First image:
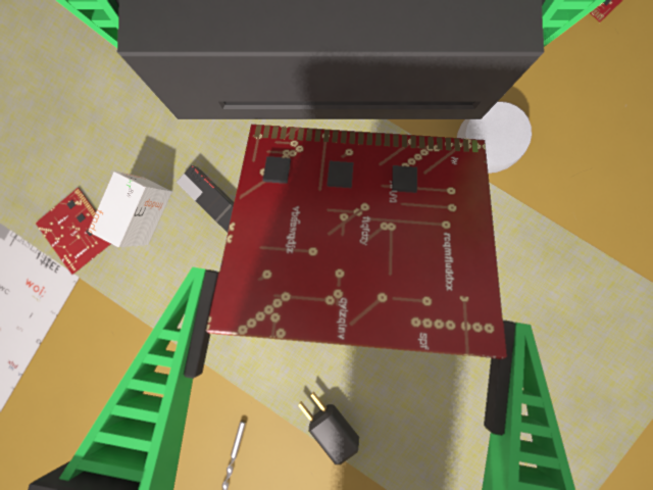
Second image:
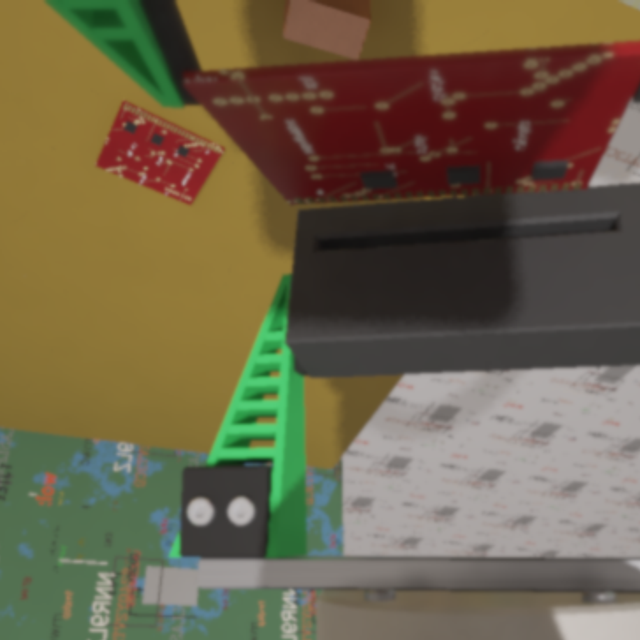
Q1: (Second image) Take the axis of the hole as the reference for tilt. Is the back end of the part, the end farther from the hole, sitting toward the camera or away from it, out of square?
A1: Toward the camera

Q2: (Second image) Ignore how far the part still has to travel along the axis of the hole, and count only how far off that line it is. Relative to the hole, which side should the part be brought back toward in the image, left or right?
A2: Right

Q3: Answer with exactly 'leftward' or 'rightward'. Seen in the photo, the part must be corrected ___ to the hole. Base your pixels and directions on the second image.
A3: rightward

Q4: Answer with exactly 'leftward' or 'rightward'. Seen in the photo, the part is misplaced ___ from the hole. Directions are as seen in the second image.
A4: leftward

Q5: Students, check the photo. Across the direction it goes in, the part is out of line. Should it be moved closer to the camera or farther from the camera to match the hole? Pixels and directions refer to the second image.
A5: Closer

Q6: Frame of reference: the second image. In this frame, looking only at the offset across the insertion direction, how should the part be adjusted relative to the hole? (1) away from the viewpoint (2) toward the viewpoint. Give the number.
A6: 2
